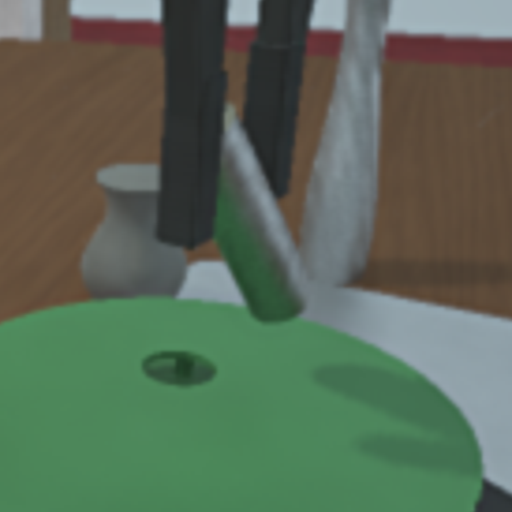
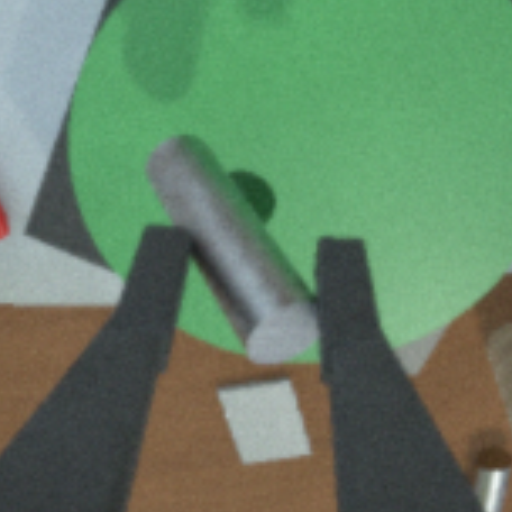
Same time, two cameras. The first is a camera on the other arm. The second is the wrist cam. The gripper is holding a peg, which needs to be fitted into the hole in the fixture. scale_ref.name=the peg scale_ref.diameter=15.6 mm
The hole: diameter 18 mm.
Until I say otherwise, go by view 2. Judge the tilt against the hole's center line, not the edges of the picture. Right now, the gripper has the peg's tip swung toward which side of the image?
Left
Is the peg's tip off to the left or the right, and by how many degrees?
The left, 29°
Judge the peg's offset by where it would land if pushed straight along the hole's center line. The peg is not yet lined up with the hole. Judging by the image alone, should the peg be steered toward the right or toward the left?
Toward the right
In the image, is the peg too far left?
Yes
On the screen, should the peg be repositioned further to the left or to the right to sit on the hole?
It should be repositioned further to the right.
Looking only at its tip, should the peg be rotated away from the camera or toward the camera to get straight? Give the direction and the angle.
Away from the camera, 10°
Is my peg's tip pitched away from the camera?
No.
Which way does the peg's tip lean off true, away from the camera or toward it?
Toward
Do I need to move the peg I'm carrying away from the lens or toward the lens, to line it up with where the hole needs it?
I need to move it away from the lens.
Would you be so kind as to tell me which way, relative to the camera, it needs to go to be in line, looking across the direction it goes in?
Away from the camera
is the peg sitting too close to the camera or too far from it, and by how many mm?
too close to the camera, 16 mm
